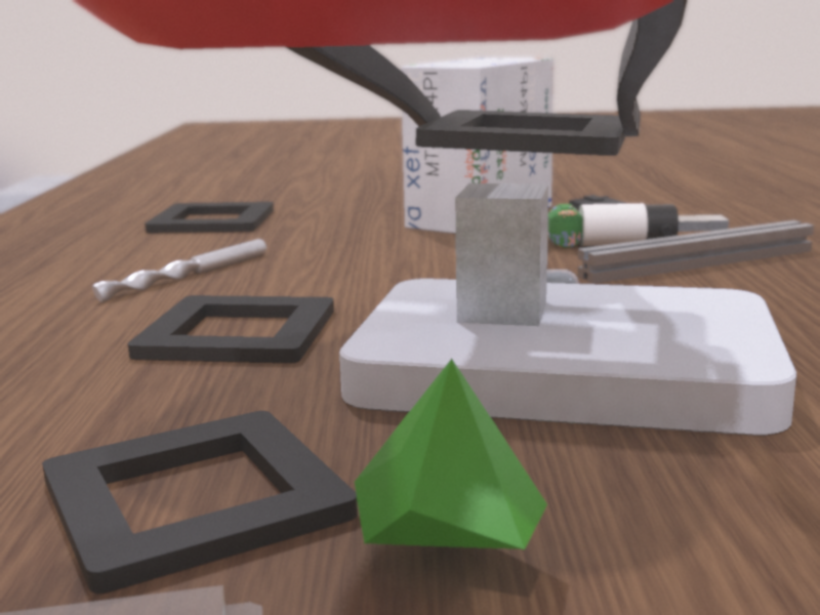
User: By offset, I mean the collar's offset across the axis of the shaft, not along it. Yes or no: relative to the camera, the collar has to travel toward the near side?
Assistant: Yes
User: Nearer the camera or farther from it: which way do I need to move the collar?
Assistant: Nearer the camera.
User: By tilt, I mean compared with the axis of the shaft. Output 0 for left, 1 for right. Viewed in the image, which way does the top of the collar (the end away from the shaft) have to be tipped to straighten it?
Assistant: 0
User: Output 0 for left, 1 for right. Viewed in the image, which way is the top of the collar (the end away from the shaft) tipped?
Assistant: 1
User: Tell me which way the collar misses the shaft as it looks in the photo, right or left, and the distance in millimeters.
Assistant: Right, 6.3 millimeters
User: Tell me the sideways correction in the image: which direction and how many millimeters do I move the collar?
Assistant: Left, 6.3 mm
